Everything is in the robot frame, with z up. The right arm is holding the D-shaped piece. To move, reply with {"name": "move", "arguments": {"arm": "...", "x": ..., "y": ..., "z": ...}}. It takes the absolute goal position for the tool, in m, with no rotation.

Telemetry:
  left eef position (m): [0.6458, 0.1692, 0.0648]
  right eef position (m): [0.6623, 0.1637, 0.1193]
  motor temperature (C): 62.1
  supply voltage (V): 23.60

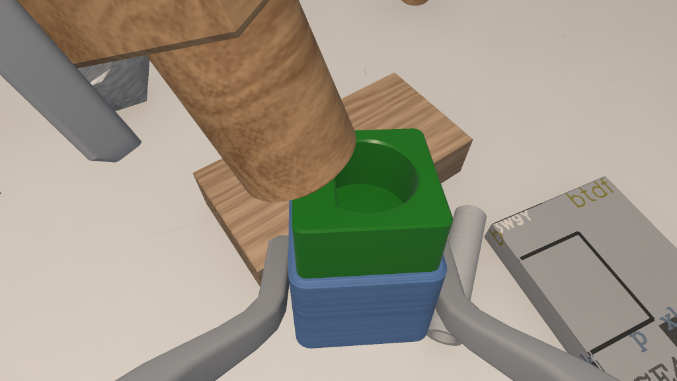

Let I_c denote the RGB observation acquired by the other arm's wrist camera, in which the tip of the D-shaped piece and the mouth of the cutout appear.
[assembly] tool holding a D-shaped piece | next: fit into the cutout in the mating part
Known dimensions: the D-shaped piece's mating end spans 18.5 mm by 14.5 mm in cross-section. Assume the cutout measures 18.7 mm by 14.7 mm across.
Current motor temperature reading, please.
62.1 C
